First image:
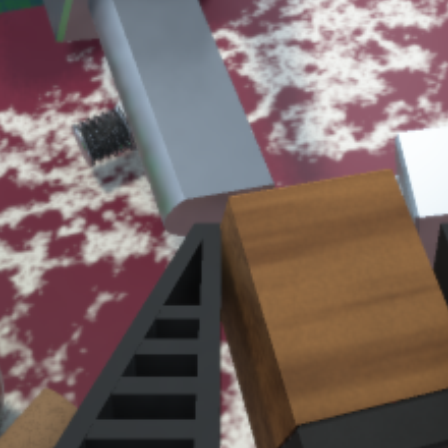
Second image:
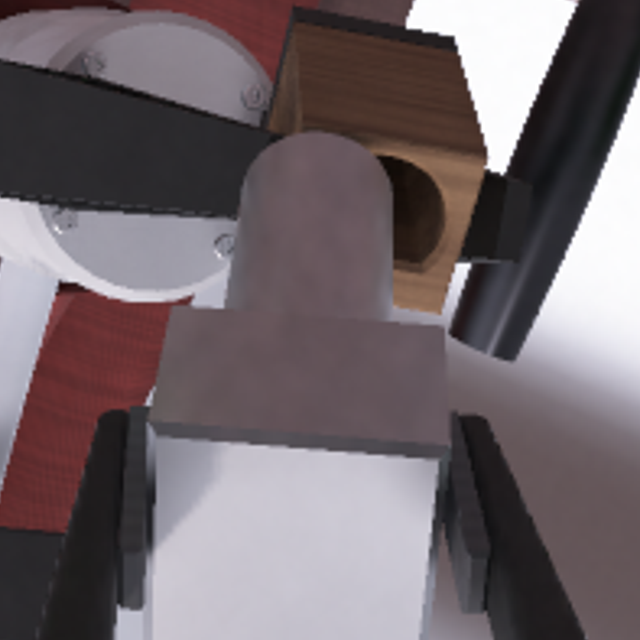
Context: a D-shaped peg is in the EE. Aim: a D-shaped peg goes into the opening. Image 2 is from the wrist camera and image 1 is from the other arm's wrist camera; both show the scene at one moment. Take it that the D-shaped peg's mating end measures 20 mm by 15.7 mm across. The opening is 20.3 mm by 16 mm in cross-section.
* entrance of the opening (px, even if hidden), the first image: (293, 219)
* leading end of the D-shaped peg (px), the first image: (220, 208)
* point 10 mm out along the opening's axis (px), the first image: (276, 167)
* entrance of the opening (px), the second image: (373, 222)
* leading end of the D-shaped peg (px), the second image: (317, 199)
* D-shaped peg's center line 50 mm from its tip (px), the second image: (299, 433)
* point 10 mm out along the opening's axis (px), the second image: (379, 260)
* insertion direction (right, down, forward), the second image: [0.00, -0.43, 0.90]
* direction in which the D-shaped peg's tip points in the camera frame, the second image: [0.08, -0.42, 0.90]
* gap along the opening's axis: 7.1 mm
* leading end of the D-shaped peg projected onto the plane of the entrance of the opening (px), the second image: (314, 173)
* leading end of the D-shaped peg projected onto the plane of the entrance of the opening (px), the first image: (231, 245)

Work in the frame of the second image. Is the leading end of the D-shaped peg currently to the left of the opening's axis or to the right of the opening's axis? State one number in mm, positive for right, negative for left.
-7.2

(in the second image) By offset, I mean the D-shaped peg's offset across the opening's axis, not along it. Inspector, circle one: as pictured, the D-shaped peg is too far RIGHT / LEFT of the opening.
Left

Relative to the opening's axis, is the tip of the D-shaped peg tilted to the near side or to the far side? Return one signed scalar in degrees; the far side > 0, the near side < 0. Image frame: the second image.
0.7

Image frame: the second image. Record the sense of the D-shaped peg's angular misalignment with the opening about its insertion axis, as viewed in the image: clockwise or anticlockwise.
anticlockwise

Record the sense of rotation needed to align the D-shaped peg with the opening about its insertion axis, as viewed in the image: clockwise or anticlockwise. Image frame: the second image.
clockwise

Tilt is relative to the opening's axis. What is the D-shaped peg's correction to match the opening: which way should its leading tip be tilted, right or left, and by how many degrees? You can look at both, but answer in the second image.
Left, 4.7 degrees

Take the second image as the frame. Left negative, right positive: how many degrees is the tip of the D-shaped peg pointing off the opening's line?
4.7°

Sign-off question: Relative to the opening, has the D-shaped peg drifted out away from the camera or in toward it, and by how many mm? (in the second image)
In toward the camera, 8.8 mm

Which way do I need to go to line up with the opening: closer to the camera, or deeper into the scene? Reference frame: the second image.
Deeper into the scene.

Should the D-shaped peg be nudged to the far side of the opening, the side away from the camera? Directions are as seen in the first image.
No

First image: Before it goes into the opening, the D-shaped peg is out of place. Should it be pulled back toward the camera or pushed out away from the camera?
Pulled back
